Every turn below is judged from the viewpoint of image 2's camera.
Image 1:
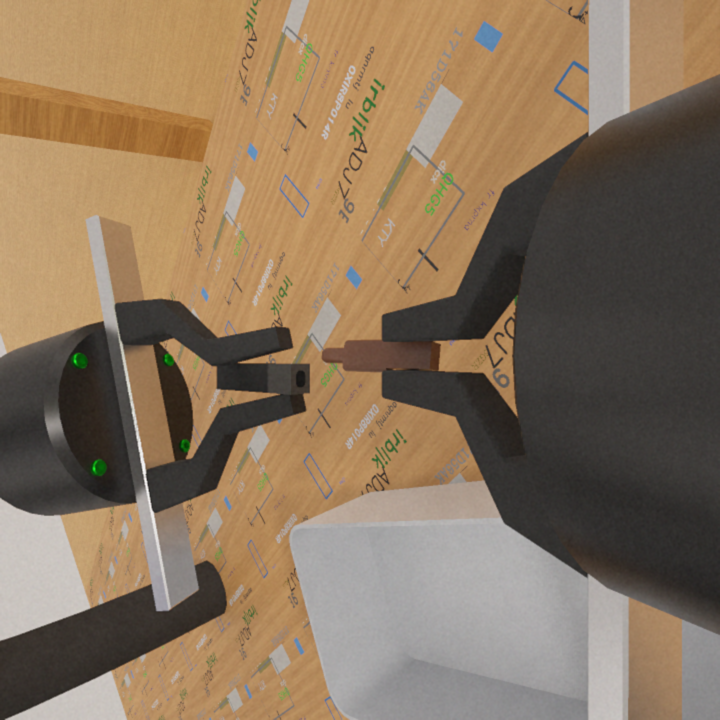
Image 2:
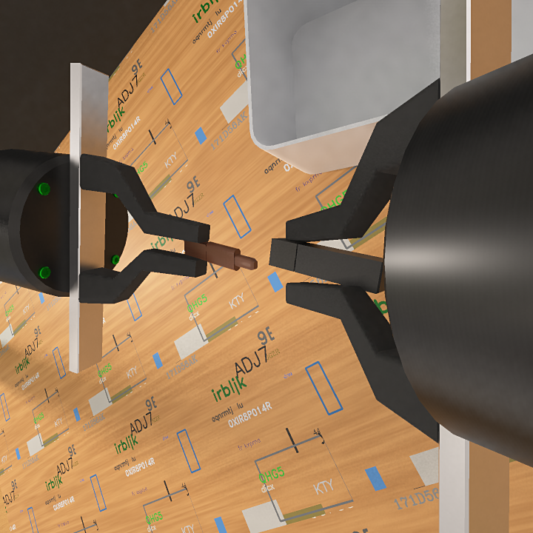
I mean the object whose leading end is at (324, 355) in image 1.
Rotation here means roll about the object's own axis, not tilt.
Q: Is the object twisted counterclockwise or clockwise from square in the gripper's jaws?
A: counterclockwise
